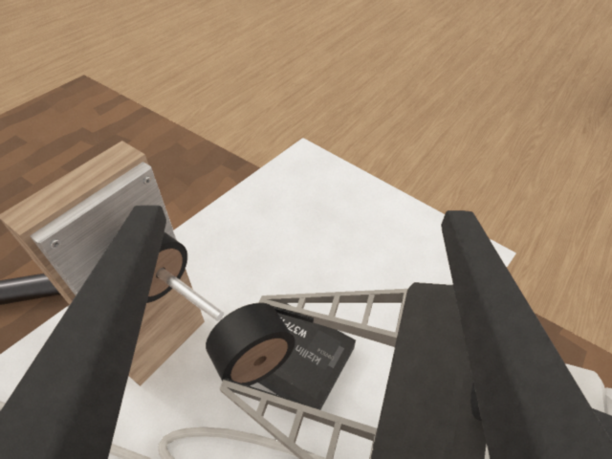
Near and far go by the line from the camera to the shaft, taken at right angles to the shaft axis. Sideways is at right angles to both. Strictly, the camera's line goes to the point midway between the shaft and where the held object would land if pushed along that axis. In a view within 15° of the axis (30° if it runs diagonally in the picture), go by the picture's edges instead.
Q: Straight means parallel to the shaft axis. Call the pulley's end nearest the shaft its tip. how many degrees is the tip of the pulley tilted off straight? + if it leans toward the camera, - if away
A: -11°
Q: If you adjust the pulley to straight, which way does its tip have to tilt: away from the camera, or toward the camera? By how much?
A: Toward the camera, 11 degrees
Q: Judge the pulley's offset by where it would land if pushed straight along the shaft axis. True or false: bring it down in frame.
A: True
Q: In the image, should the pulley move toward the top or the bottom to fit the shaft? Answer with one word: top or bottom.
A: bottom
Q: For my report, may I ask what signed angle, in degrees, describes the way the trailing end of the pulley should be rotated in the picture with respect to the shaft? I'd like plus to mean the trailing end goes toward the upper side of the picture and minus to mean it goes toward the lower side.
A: +19°
